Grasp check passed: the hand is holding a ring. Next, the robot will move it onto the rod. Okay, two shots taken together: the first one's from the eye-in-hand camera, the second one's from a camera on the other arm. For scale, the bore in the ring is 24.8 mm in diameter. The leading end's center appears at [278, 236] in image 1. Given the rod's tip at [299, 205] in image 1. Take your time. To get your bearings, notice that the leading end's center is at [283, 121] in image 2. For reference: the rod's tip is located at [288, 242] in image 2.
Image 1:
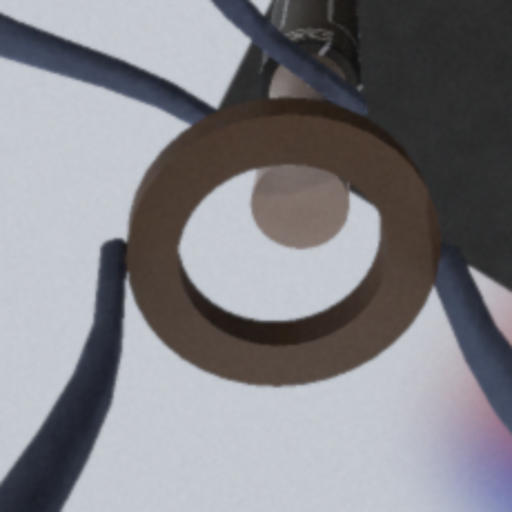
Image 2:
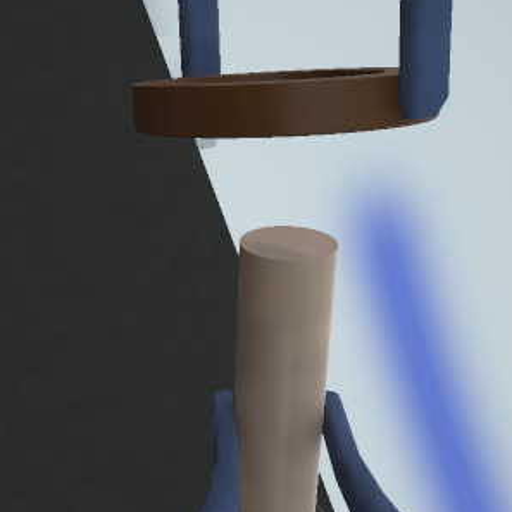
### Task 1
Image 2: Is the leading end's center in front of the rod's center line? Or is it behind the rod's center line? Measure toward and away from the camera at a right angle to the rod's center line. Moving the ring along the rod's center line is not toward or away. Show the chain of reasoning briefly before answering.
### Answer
Image 2: leading end at [283, 121], rod at [288, 242]
Image 1: leading end at [278, 236], rod at [299, 205]
Let g be the gap along the axis, d the offset away from image 2's camera, and s the offset to the right in image 2
s ≈ -1.6 mm
In image 2 it looks 14.9 mm out along the axis: 0.94 g + 0.35 d = 14.9
In image 1 it looks -2.2 mm across the axis (right is positive): 0.75 d - 0.66 s = -2.2
Solving: g = 17.5 mm, d = -4.3 mm
So: in front

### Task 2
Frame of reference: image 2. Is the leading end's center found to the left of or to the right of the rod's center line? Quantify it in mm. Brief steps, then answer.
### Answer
Leading end at [283, 121], rod at [288, 242]
Gap along the axis ≈ 17.6 mm
Pushed straight on, it lands at [276, 253]
Its miss has a component of 11.6 px to the left
Scale that way ≈ 7.43 px/mm
Offset = 11.6 / 7.43 = 1.6 mm
So: 1.6 mm left

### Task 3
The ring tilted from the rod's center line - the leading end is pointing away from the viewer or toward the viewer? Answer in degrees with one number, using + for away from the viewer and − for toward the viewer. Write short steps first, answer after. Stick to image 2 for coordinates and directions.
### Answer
If it were straight, the ring would be seen about 77° from end-on
It's seen about 85° from end-on
Its back end leans 85 - 77 = 8° away from the viewer, so its leading end points toward the viewer
So: -8

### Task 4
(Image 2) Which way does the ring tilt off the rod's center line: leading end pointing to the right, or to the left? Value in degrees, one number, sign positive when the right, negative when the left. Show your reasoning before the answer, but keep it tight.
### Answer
Leading end at [283, 121]
10 mm back along its center line: [282, 37]
If it were straight, that would be at [288, 37]
The difference has a component of 6.0 px to the left
At about 8.38 px/mm, that's 6.0 / 8.38 = 0.7 mm
Its back end leans asin(0.7 / 10) = 4° that way, so its leading end points to the right
So: +4

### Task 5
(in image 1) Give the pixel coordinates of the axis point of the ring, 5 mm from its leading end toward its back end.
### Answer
[282, 257]

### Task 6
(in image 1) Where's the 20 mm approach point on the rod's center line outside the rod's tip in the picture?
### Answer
[293, 276]

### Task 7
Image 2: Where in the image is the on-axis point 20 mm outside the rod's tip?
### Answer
[297, 95]

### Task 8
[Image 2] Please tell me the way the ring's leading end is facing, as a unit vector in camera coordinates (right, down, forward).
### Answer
[0.05, 0.95, 0.30]

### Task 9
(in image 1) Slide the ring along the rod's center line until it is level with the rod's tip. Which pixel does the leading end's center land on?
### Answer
[285, 177]

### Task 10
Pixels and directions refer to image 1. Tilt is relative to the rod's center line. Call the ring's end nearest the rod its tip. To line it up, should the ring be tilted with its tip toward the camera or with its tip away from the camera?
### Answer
Tilt it 2° with its tip away from the camera.

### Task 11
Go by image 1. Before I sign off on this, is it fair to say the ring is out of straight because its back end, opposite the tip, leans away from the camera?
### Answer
Yes
